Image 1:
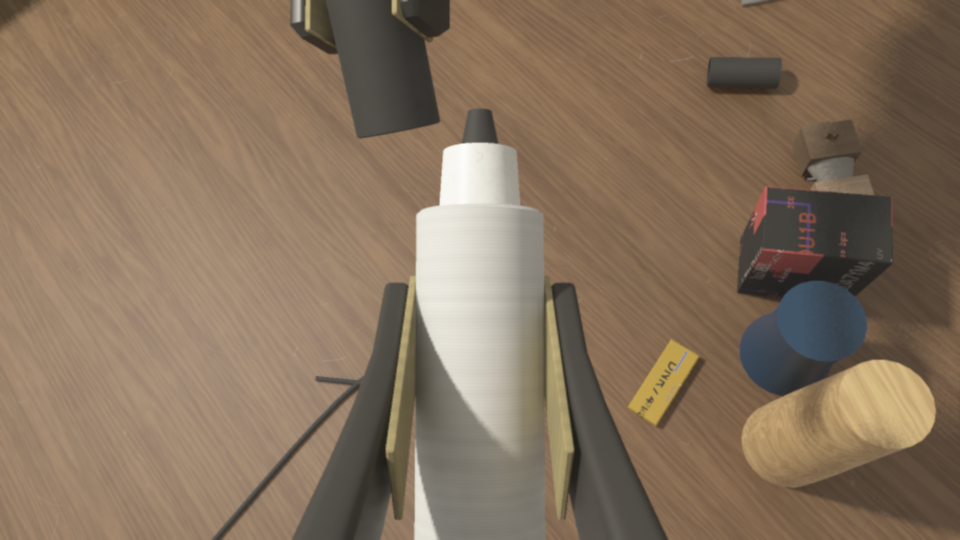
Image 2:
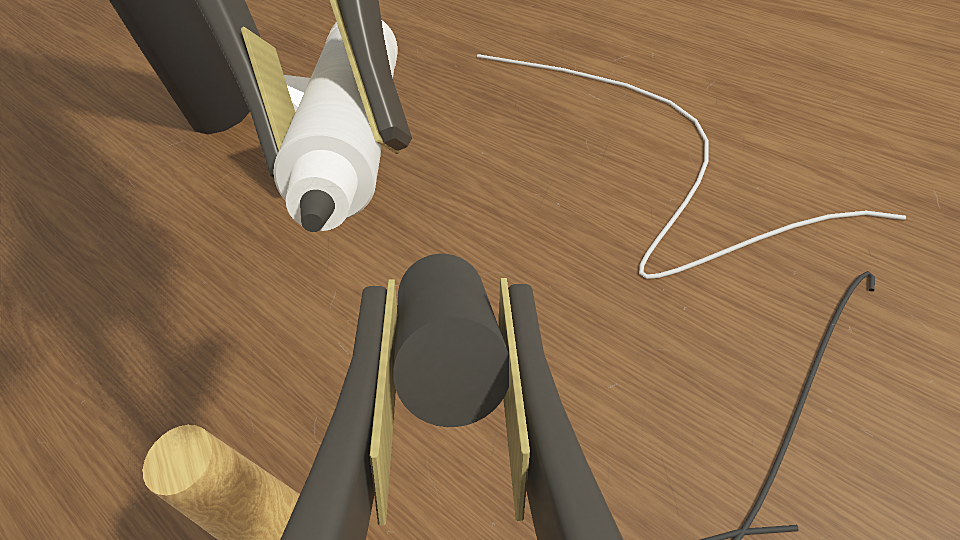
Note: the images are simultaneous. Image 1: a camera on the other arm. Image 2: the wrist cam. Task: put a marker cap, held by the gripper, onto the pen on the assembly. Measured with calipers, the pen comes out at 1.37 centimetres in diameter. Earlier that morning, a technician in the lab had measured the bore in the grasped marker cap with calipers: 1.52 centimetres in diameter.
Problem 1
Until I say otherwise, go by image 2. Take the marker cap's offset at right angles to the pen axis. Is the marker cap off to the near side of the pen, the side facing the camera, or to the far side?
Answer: far
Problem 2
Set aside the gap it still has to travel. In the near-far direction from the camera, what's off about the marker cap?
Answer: It's too far from the camera.
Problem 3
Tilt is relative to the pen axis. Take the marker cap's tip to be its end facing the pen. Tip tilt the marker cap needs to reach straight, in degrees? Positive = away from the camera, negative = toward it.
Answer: -21°
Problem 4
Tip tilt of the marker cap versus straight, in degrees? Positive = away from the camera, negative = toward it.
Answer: +21°
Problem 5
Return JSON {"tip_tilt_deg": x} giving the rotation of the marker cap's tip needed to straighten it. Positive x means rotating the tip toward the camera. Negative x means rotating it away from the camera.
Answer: {"tip_tilt_deg": 21}
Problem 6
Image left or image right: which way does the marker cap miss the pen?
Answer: Image right
